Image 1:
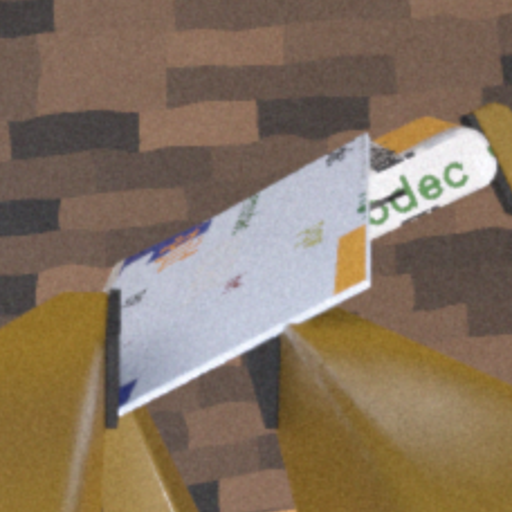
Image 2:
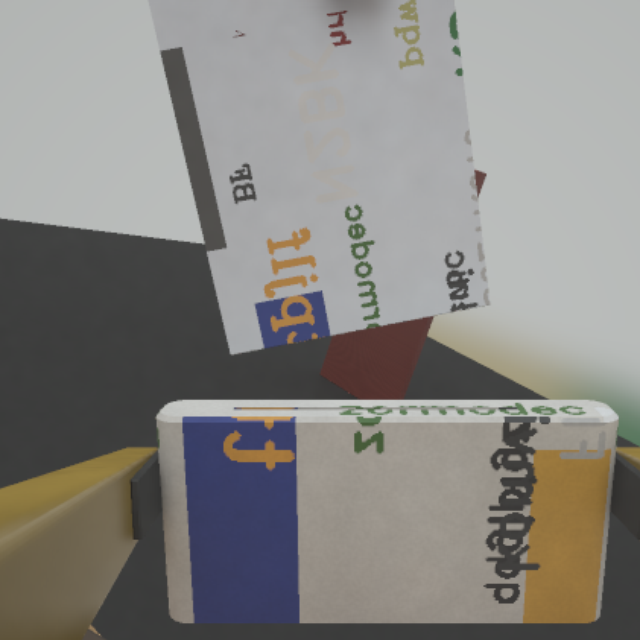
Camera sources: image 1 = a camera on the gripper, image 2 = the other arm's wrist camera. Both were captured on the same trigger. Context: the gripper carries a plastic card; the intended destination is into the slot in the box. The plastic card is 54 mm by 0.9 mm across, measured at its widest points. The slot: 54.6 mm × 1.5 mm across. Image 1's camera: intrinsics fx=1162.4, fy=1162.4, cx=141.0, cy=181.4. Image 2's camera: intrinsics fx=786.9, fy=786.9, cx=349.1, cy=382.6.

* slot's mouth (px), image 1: [282, 249]
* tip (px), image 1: [243, 203]
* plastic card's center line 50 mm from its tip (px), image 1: [209, 288]
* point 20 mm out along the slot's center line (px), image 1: [288, 267]
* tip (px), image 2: [361, 329]
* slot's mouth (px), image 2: [375, 408]
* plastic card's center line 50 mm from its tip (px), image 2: [315, 70]
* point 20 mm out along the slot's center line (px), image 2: [376, 305]
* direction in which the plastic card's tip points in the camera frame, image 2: [0.17, 0.93, 0.32]
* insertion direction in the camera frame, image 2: [0.00, 0.96, 0.26]
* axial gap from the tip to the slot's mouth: 12.6 mm
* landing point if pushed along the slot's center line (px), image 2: [360, 389]
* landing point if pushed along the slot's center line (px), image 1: [241, 195]
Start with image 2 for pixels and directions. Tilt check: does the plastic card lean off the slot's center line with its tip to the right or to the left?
right
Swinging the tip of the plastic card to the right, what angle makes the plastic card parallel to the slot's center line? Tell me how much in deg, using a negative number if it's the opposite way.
-10
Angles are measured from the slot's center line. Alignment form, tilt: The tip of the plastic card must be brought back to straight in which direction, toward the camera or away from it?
The tip must be brought back 4° toward the camera.
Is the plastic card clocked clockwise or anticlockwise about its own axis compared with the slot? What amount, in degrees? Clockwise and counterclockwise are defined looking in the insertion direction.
anticlockwise, 5°
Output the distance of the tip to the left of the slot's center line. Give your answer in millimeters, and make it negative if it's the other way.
3.0
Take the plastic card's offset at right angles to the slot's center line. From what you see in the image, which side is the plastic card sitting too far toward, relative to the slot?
The left
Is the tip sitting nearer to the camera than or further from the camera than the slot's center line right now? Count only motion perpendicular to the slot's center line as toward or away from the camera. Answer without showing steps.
further
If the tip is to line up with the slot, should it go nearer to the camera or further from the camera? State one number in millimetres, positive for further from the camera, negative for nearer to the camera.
-13.5
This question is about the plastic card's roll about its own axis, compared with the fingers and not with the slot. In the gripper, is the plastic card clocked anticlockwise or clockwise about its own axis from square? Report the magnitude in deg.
anticlockwise, 33°
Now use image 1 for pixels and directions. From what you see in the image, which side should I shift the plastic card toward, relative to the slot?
The right
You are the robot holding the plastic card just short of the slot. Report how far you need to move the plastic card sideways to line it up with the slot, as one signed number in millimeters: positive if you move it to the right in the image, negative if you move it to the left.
+8.4 mm
